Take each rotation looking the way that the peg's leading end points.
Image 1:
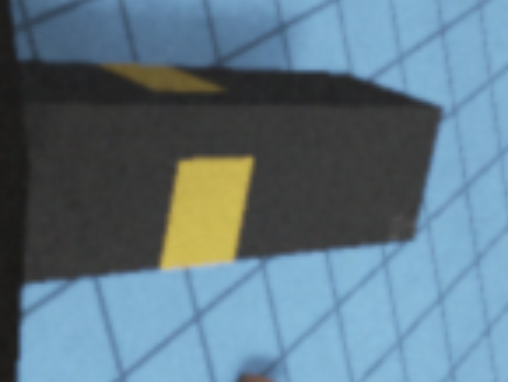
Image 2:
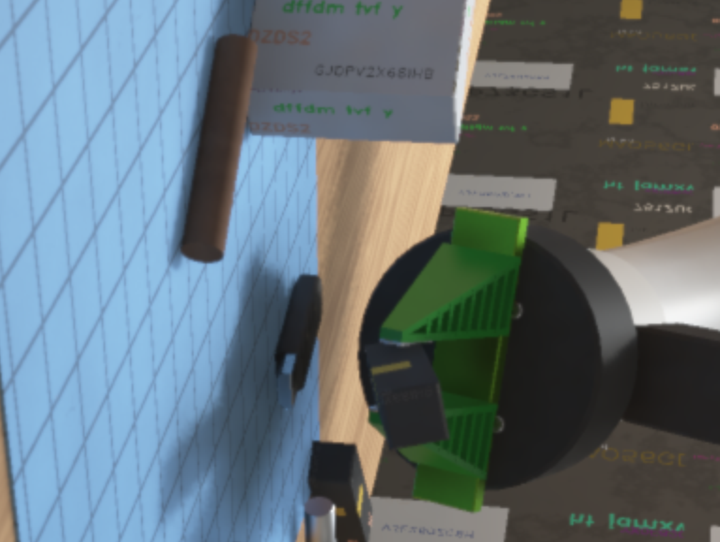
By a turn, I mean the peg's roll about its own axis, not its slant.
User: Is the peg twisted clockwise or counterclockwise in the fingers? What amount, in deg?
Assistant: 19 deg clockwise
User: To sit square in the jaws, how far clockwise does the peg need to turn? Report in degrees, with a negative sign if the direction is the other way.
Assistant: -19
